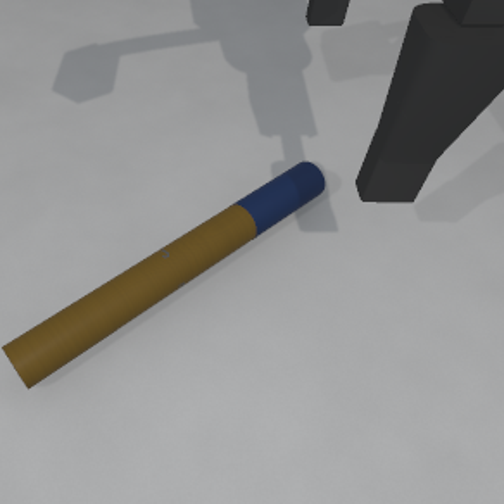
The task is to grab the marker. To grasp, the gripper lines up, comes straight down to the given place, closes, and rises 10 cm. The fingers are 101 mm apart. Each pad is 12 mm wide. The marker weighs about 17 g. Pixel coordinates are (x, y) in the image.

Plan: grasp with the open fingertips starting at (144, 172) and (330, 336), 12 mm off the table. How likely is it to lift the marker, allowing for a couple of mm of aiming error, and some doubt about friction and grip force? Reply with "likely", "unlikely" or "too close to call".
too close to call
